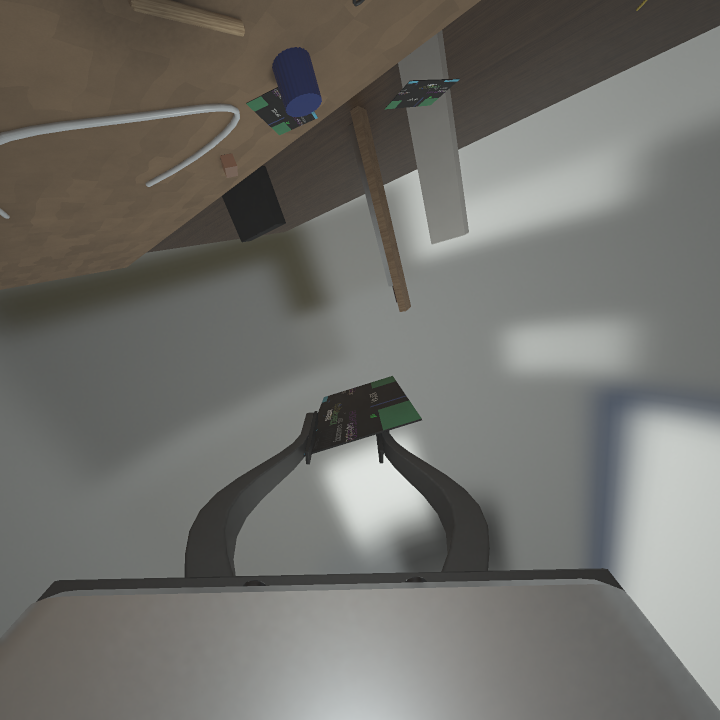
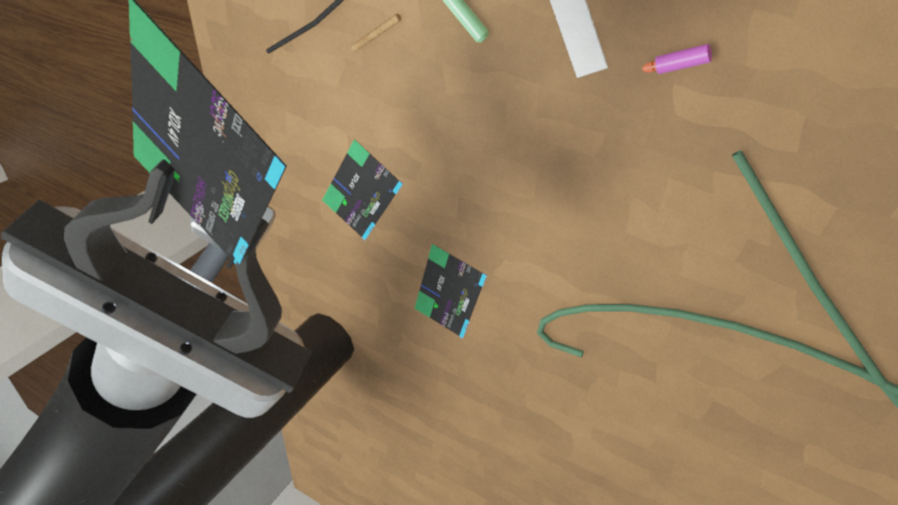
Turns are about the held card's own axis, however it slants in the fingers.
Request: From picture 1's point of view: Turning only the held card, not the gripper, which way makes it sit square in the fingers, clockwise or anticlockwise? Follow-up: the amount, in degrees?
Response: Clockwise, 17°

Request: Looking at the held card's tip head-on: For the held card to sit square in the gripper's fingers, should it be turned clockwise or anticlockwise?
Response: Anticlockwise

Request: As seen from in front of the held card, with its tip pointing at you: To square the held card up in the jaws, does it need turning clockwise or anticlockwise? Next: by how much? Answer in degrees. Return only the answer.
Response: Anticlockwise, 17°
